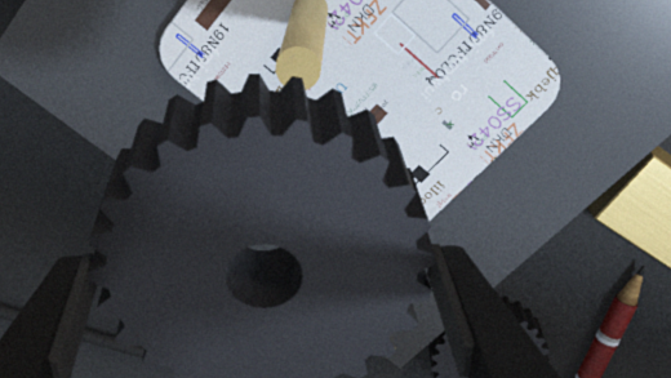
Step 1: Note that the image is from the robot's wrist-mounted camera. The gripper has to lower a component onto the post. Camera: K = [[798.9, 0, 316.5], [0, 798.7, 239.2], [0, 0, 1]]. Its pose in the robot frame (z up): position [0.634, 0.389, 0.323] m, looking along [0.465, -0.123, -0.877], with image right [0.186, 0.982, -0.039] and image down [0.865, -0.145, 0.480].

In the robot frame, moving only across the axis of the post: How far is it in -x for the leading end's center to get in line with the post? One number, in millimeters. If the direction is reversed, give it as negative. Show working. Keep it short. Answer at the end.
Move right ≈ 0.6 mm, along [0.39, 0.92, 0.00]
Move away from the camera ≈ -3.8 mm, along [0.92, -0.39, 0.00]
x: 0.6 × 0.39 + -3.8 × 0.92 = -3.3 mm
Answer: 3.3
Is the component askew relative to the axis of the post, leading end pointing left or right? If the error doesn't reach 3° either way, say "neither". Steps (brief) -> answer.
Leading end at (263, 221)
10 mm back along its center line: (263, 254)
If it were straight, that would be at (257, 251)
The difference has a component of 7.3 px right
At about 6.5 px/mm, that's 7.3 / 6.5 = 1.1 mm
Its tail end leans asin(1.1 / 10) = 6° that way, so its leading end points left
Answer: Left
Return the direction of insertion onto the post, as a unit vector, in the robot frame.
[0.00, 0.00, -1.00]
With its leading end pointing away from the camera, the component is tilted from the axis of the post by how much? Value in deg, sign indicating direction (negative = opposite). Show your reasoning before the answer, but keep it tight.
Leading end at (263, 221)
10 mm back along its center line: (263, 254)
If it were straight, that would be at (257, 251)
The difference has a component of 2.2 px away from the camera
At about 5.61 px/mm, that's 2.2 / 5.61 = 0.4 mm
Its tail end leans asin(0.4 / 10) = 2° that way, so its leading end points towards the camera
Answer: -2
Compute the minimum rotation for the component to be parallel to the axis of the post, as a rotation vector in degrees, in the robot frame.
[5, -5, 0]
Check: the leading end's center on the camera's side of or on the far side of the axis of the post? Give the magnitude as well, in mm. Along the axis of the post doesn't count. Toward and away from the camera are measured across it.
Far side, 3.8 mm
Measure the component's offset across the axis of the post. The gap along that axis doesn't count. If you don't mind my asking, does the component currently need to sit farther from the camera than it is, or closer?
closer
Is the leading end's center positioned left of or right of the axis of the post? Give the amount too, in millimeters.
Left, 0.6 mm
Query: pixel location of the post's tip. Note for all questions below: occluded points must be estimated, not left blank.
(298, 69)
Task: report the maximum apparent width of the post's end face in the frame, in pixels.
46 px
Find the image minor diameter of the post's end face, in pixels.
44 px
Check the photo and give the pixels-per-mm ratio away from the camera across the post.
4.0
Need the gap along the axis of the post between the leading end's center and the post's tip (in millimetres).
73.8 mm
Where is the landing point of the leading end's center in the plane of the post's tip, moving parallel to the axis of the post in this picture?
(292, 83)
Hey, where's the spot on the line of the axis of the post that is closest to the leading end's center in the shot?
(271, 202)
